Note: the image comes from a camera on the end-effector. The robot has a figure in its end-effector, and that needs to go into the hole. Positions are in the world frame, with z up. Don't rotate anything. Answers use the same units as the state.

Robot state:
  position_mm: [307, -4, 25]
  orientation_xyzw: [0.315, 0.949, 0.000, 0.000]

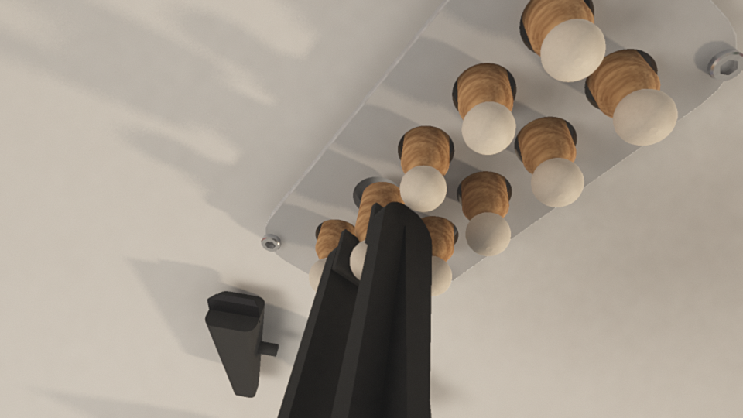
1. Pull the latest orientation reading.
[0.315, 0.949, 0.000, 0.000]
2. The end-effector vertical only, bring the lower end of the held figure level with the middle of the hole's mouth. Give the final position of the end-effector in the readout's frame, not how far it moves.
[307, -4, 22]
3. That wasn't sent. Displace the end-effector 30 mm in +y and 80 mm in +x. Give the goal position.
[387, 26, 25]
